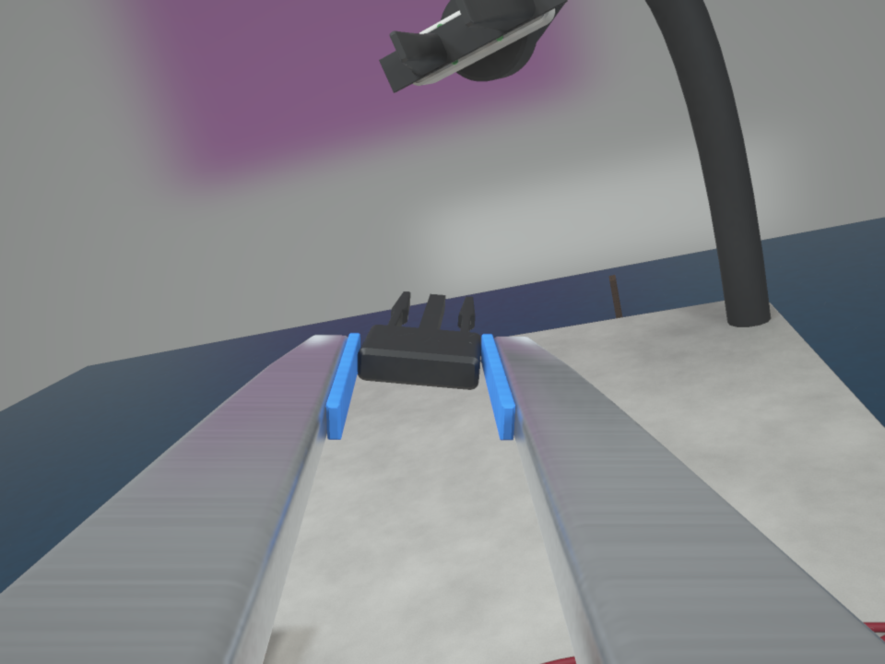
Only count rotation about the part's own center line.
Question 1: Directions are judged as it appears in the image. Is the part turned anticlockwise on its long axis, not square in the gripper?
no
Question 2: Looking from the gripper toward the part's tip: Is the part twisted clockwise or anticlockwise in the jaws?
clockwise
